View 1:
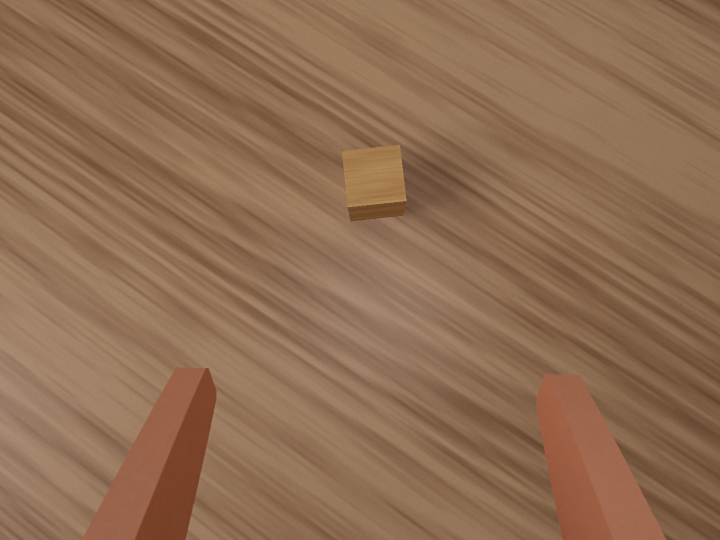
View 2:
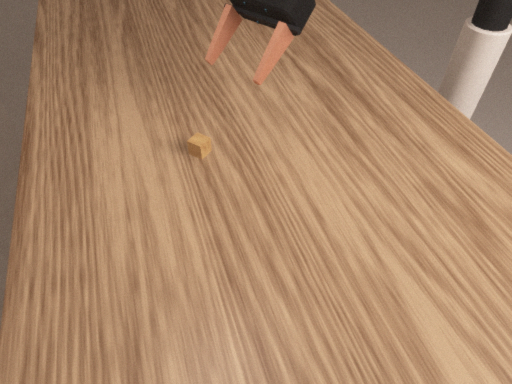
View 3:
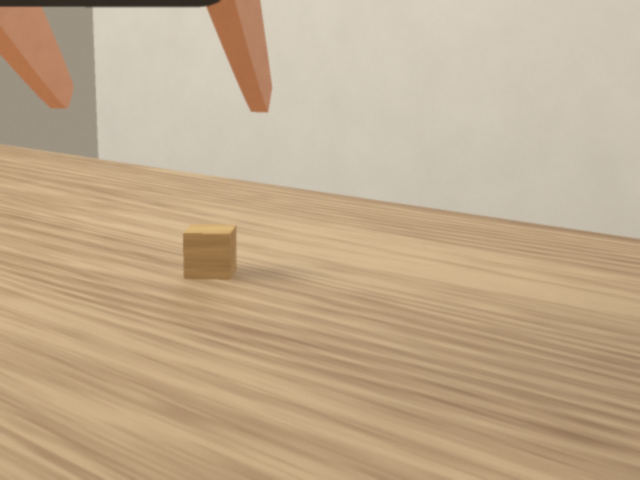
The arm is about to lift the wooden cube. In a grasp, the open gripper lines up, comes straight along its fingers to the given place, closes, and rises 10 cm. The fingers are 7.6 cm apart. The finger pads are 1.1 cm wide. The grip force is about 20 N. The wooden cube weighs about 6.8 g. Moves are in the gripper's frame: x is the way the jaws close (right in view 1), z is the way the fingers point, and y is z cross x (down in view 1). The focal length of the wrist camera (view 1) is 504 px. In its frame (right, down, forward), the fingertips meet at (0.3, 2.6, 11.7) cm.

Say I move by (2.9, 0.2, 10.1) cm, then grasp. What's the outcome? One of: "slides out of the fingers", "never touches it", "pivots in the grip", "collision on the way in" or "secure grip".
collision on the way in

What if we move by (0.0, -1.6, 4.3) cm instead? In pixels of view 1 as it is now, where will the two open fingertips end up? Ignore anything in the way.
(239, 217) and (516, 219)

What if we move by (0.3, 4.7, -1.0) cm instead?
(247, 510) and (520, 517)
